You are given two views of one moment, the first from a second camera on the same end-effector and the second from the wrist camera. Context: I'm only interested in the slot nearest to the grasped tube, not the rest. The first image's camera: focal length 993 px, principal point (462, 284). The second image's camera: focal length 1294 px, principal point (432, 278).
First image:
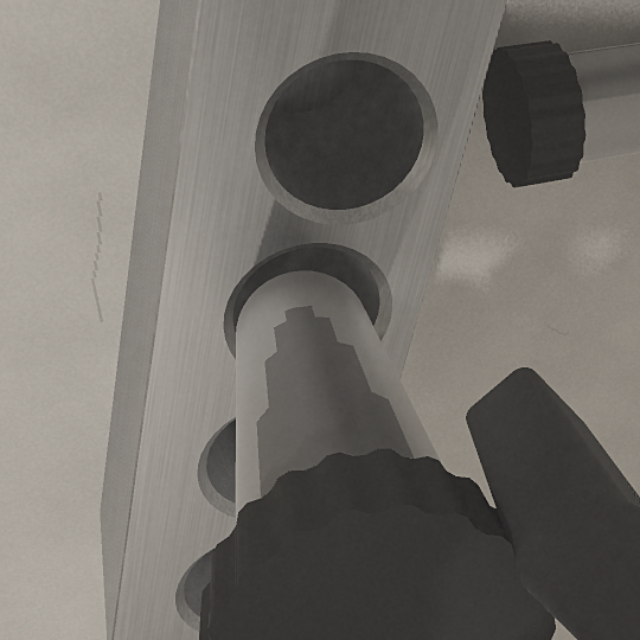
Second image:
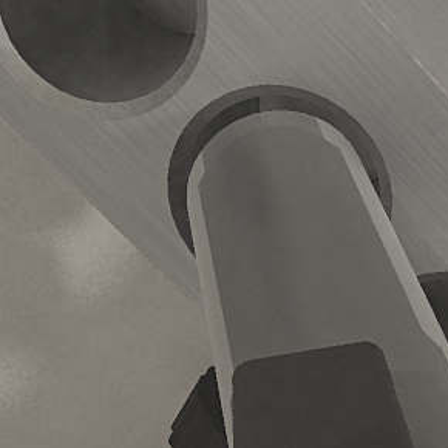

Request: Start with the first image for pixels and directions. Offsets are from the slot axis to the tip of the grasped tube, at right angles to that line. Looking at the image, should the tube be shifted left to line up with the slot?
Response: No

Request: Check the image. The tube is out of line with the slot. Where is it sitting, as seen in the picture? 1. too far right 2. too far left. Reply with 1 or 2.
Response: 2

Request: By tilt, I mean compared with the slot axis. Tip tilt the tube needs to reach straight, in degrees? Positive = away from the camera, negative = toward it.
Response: -20.7°
